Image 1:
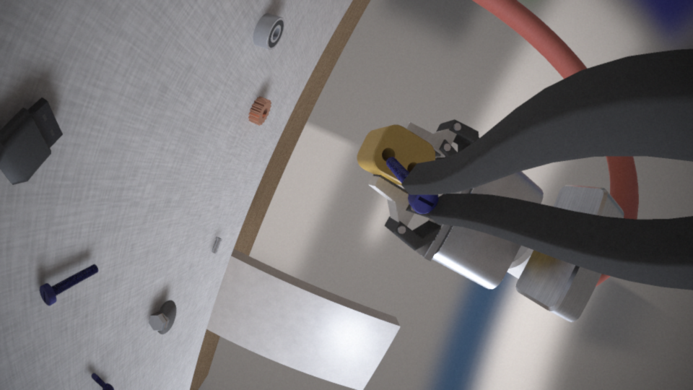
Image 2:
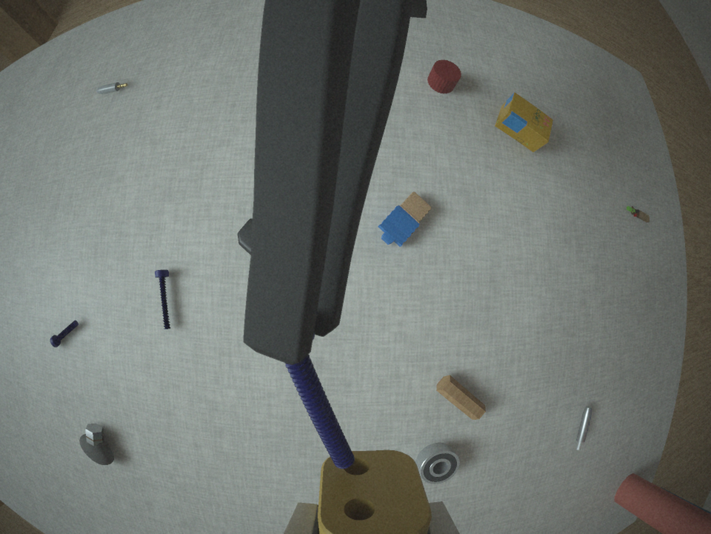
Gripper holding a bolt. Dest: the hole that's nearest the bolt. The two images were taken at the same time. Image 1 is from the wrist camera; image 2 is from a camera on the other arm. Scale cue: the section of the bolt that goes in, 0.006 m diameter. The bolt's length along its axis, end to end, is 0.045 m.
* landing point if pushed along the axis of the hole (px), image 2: (345,470)
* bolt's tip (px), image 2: (344,461)
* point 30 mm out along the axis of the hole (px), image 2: (357,378)
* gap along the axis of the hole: 3.9 mm

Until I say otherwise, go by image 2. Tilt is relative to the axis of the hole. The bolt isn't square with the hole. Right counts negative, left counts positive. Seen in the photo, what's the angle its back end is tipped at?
17°
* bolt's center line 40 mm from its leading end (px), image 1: (421,196)

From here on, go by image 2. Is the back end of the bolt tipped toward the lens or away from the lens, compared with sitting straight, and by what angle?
Toward the lens, 7°
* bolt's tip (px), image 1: (391,162)
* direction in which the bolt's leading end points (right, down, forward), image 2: [0.28, 0.93, 0.24]
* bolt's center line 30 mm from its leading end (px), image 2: (305,379)
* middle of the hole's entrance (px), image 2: (356,466)
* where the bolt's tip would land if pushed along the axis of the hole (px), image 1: (388,161)
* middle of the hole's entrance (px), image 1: (388,154)

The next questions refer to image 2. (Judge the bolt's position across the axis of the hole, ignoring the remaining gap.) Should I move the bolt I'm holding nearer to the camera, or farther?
I should move it farther.

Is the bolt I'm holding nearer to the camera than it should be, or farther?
It's nearer than it should be.
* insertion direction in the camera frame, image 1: [-0.22, -0.13, 0.97]

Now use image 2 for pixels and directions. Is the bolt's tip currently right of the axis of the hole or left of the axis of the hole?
left
